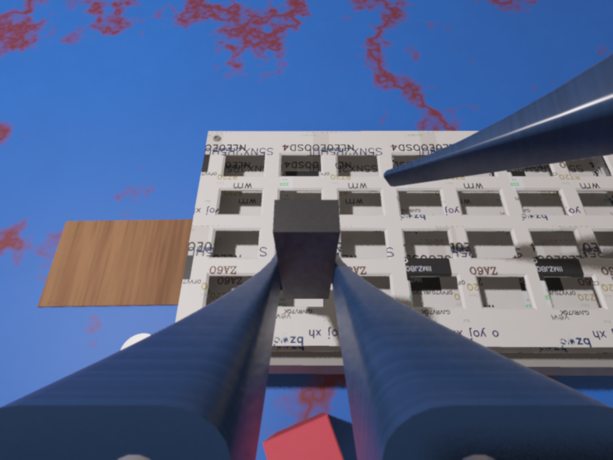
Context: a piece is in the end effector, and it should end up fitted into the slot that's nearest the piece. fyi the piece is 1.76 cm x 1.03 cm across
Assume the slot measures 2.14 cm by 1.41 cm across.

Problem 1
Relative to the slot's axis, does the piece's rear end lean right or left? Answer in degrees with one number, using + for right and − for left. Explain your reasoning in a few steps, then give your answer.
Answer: Tip at x=306, y=286
50 mm back along its center line: x=306, y=224
If it were straight, that would be at x=304, y=231
The difference has a component of 2.1 px right
At about 3.6 px/mm, that's 2.1 / 3.6 = 0.6 mm
Its rear end leans asin(0.6 / 50) = 1° that way, so its tip points left
Answer: 1
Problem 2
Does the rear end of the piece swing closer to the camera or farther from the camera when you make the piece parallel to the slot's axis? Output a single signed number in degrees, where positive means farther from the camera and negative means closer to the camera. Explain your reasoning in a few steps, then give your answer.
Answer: Tip at x=306, y=286
50 mm back along its center line: x=306, y=224
If it were straight, that would be at x=304, y=231
The difference has a component of 6.4 px farther from the camera
At about 3.21 px/mm, that's 6.4 / 3.21 = 2.0 mm
Its rear end leans asin(2.0 / 50) = 2° that way, so its tip points closer to the camera
Answer: -2
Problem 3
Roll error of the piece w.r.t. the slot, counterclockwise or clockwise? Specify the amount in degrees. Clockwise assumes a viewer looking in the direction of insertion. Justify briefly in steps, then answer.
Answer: Across its tip, its midline runs from x=284, y=286 to x=328, y=286
Matched to the slot, that would run from x=284, y=286 to x=328, y=286
So it's rolled about 0°
Answer: 0°
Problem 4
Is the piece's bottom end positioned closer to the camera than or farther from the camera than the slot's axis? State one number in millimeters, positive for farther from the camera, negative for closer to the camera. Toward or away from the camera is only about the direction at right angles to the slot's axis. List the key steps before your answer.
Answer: Tip at x=306, y=286, slot at x=298, y=290
Gap along the axis ≈ 14.5 mm
Pushed straight in, it lands at x=306, y=296
Its miss has a component of 6.9 px closer to the camera
Scale that way ≈ 2.2 px/mm
Offset = 6.9 / 2.2 = 3.1 mm
Answer: -3.1
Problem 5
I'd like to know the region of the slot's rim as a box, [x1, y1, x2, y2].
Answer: [274, 275, 323, 306]
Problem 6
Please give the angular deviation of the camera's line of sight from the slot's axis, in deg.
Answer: 17°
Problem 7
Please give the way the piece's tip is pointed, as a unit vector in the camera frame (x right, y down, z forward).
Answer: [0.00, 0.49, 0.87]
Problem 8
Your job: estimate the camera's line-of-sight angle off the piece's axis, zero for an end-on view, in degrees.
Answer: 20°
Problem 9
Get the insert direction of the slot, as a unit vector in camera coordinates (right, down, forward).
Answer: [0.01, 0.45, 0.89]
